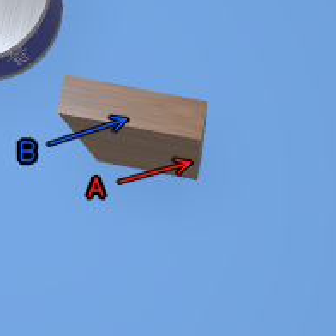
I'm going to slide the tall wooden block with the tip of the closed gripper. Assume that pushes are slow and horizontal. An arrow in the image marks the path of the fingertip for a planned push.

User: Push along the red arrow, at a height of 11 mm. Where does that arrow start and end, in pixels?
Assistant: From [119, 181] to [189, 162]

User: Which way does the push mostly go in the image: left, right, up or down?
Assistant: right

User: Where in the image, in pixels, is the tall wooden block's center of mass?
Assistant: [142, 136]

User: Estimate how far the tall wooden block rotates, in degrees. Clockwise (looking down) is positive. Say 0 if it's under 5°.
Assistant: -16
